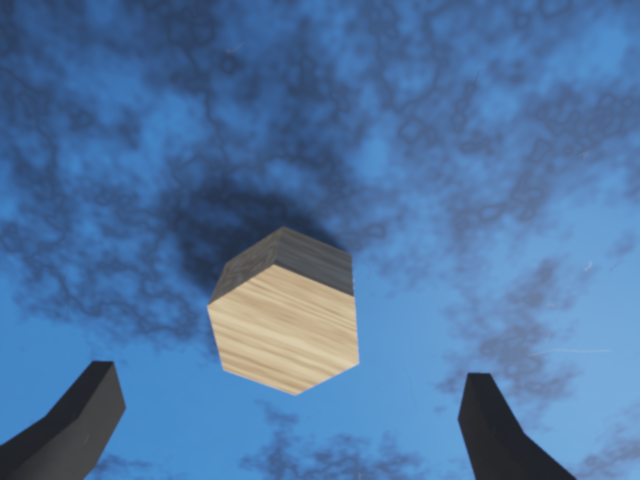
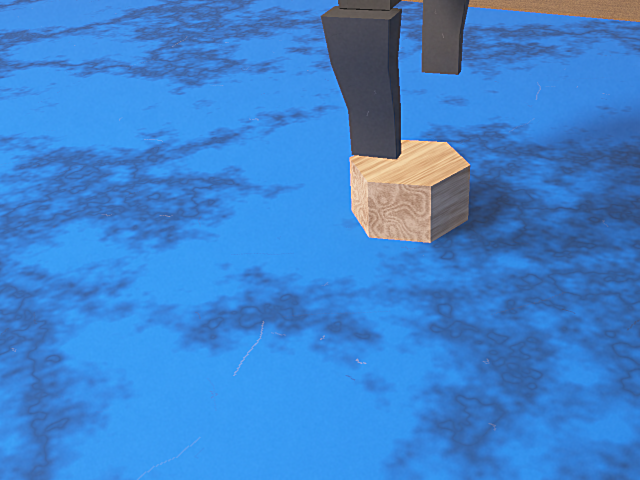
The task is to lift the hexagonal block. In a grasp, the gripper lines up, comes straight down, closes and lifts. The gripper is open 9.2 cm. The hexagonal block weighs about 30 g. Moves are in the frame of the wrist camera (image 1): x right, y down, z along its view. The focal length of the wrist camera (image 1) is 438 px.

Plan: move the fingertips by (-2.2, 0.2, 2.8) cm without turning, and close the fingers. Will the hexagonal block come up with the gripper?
No

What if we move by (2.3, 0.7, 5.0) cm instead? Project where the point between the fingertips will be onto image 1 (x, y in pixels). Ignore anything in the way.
(357, 364)

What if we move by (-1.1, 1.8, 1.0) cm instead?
(254, 442)
